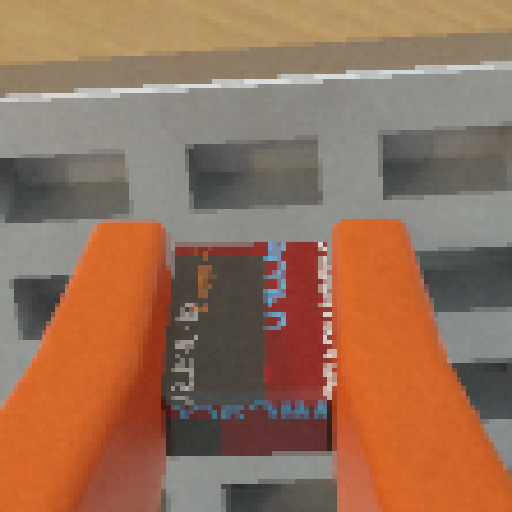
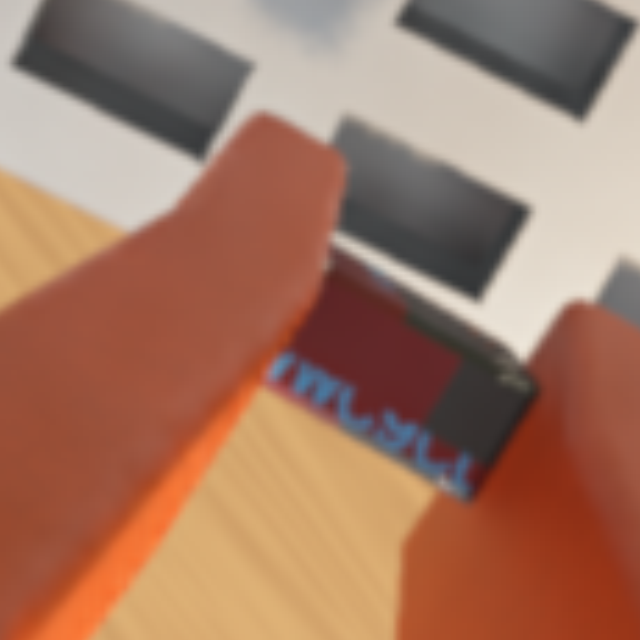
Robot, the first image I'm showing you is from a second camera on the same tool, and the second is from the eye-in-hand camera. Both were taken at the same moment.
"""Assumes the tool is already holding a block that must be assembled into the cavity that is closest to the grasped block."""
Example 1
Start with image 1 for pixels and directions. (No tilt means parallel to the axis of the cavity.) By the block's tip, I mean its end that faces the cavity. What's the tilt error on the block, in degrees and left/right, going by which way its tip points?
2.1° left

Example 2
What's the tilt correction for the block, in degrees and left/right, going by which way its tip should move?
2.1° right

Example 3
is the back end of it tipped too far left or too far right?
right

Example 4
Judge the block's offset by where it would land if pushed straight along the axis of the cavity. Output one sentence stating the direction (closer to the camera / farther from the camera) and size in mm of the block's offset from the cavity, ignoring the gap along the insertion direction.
The block is 2.4 mm closer to the camera.

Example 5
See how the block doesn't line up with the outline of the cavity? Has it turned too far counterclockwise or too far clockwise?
clockwise

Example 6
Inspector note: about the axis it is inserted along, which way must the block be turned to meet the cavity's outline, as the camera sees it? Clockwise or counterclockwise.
counterclockwise

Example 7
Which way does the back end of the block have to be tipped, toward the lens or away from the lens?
Toward the lens

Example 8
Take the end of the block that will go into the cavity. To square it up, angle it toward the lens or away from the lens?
Away from the lens

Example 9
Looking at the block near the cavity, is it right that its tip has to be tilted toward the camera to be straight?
No
